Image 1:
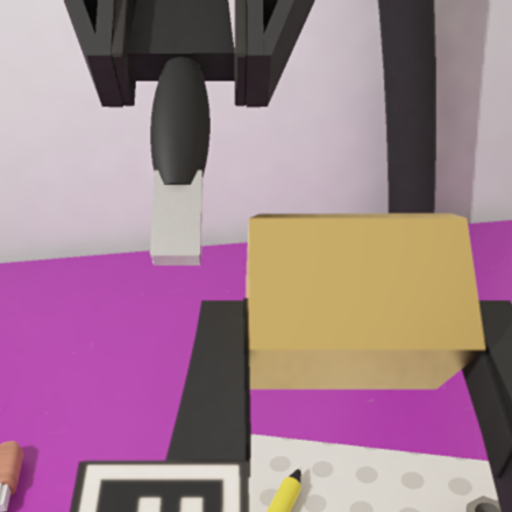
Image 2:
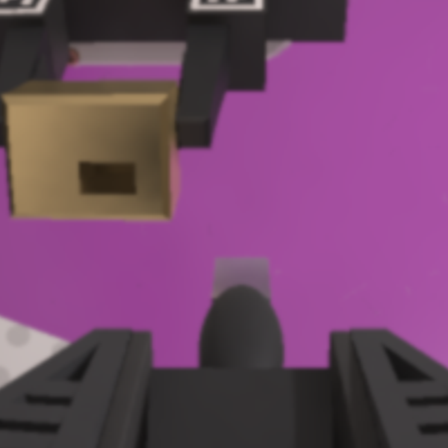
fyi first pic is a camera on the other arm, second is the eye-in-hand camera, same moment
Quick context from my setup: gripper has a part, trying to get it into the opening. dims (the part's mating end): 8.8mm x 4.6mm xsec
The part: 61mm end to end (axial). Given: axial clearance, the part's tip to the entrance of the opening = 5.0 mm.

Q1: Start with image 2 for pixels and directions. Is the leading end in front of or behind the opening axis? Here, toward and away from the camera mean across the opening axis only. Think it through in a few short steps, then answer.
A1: Image 2: leading end at (241, 269), opening at (107, 178)
Image 1: leading end at (176, 260), opening at (316, 252)
Let g be the gap along the axis, d the offset away from image 2's camera, and s the offset to the right in image 2
s ≈ 26.5 mm
In image 2 it looks 0.4 mm out along the axis: 0.32 g + 0.9 d - 0.3 s = 0.4
In image 1 it looks -0.1 mm out along the axis: 0.91 g - 0.4 d - 0.06 s = -0.1
Solving: g = 4.9 mm, d = 7.5 mm
=> Behind
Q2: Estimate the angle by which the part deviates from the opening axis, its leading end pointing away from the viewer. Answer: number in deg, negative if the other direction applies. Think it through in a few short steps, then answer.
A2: If it were straight, the part would be seen about 22° from end-on
It's seen about 22° from end-on
Its tail end leans 22 - 22 = 0°
=> 0
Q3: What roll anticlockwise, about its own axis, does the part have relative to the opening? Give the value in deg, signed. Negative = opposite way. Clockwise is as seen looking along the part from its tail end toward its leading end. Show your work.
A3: Across its leading end, its midline runs from (217, 269) to (266, 269)
Matched to the opening, that would run from (217, 269) to (266, 269)
So it's rolled about 0°
=> 0
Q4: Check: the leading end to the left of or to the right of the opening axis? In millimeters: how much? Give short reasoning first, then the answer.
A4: Leading end at (241, 269), opening at (107, 178)
Gap along the axis ≈ 5.0 mm
Pushed straight in, it lands at (241, 259)
Its miss has a component of 152.4 px to the right
Scale that way ≈ 5.76 px/mm
Offset = 152.4 / 5.76 = 26.5 mm
=> 26.5 mm right
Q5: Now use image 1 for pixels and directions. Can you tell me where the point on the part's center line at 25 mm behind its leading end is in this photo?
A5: (180, 140)
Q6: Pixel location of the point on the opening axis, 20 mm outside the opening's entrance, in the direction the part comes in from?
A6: (311, 142)
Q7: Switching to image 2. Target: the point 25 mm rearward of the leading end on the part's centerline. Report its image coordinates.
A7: (241, 335)
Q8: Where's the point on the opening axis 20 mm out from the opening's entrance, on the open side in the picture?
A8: (83, 213)
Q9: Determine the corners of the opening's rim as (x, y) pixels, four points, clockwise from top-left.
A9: (78, 161), (135, 162), (136, 194), (79, 194)
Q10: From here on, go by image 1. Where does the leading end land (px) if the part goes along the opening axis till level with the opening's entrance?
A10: (175, 286)
